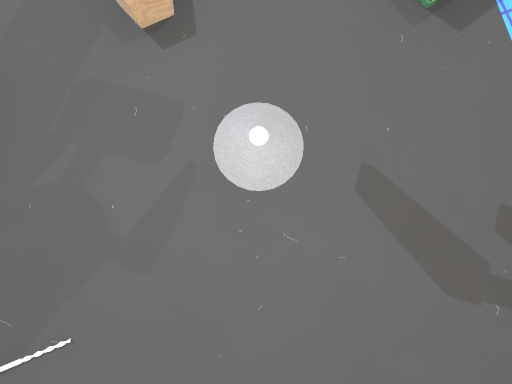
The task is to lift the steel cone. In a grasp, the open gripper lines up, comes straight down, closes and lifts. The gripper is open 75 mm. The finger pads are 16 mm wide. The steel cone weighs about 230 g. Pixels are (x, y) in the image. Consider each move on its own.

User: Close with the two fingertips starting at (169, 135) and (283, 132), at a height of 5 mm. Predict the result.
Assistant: A finger hits the steel cone on the way in.

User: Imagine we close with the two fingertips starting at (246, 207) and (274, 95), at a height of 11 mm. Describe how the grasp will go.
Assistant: It slips out of the fingers as they lift.
